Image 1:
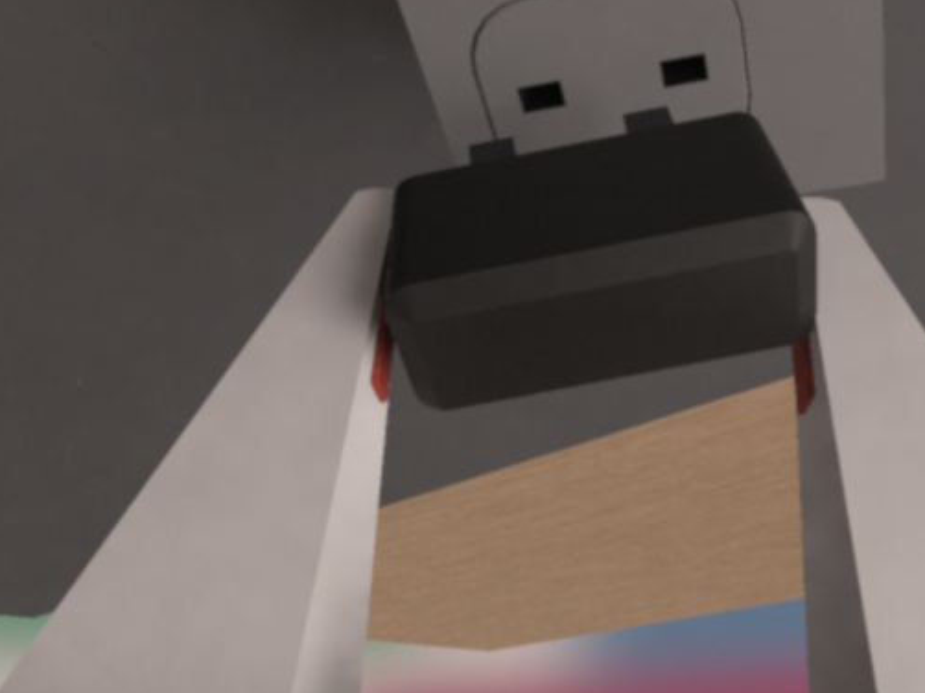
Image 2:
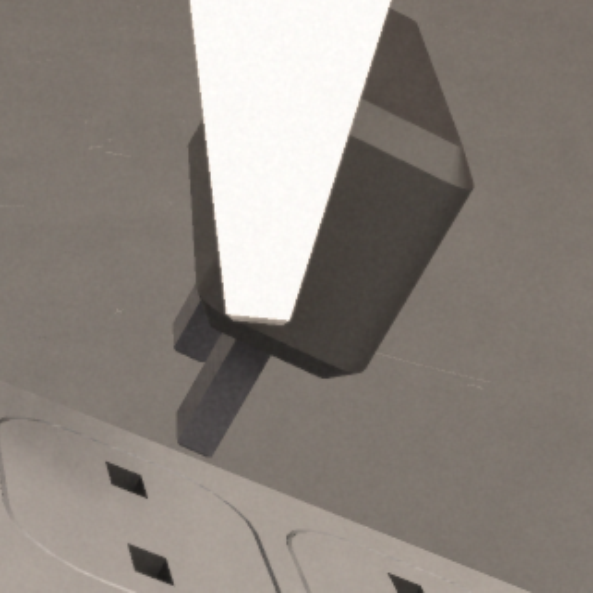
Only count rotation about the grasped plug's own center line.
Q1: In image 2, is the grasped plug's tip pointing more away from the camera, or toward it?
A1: away
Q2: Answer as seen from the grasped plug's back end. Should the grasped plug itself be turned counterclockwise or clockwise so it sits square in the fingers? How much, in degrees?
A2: clockwise, 10°
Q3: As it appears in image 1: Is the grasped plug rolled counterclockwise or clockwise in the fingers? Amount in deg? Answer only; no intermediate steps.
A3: counterclockwise, 10°
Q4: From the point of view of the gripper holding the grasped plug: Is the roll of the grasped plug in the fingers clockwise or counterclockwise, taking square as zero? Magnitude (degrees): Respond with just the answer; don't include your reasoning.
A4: counterclockwise, 10°
